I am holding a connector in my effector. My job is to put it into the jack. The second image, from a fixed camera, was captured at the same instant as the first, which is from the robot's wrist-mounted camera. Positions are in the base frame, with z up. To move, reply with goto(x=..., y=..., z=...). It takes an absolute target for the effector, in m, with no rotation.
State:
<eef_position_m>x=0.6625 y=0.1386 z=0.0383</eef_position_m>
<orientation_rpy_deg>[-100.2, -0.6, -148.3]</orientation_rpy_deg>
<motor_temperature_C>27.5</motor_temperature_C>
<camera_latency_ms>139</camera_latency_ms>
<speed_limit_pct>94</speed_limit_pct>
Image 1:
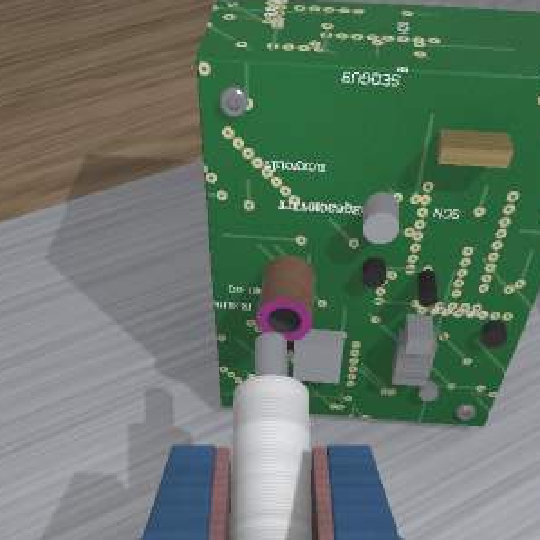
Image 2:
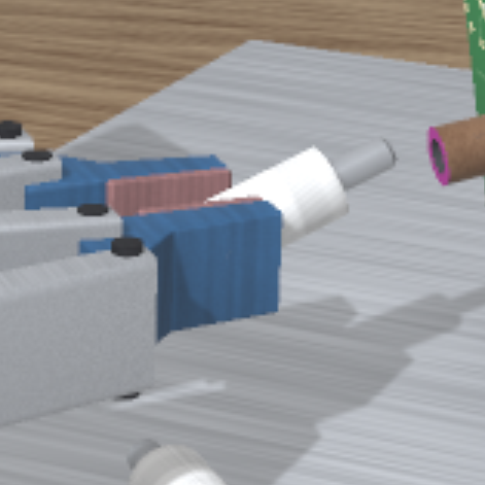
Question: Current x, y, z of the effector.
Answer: x=0.6625 y=0.1386 z=0.0383
